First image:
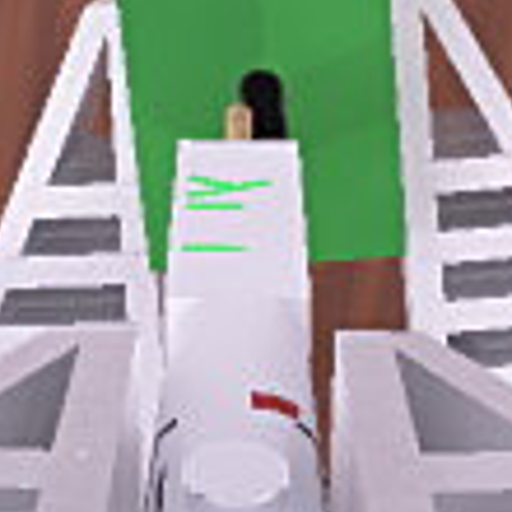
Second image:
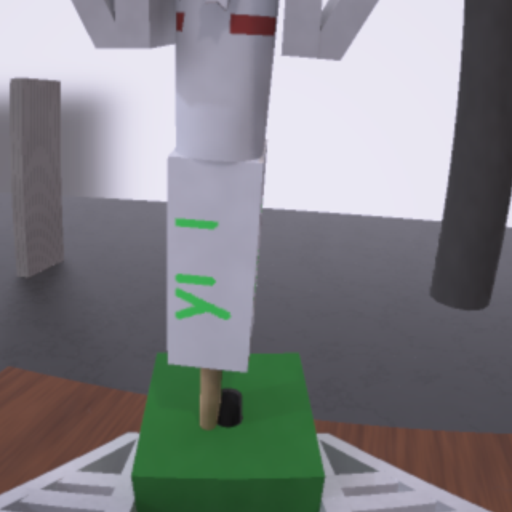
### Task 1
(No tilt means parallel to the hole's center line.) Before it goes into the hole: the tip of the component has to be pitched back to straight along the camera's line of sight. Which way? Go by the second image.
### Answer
Toward the lens
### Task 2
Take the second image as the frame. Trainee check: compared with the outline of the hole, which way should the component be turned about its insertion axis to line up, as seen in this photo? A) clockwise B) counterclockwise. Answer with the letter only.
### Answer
B
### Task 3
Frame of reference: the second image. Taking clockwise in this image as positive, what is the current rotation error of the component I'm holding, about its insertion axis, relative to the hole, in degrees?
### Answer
+6°
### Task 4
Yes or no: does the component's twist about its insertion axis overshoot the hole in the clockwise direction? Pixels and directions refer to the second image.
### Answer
Yes
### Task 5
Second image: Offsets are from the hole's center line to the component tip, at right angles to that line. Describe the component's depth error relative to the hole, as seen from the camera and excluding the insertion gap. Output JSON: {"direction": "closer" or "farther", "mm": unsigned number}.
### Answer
{"direction": "closer", "mm": 1.2}
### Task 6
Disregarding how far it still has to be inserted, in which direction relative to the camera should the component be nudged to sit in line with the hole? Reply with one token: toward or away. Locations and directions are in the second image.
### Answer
away
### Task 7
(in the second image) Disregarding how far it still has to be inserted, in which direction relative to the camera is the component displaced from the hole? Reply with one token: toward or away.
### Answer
toward
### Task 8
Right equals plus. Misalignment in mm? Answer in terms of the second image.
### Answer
-1.6 mm
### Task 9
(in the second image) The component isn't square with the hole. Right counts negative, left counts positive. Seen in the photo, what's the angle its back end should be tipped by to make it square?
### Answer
2°
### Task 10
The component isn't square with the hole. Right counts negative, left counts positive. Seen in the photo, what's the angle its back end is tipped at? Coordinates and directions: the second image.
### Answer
-2°
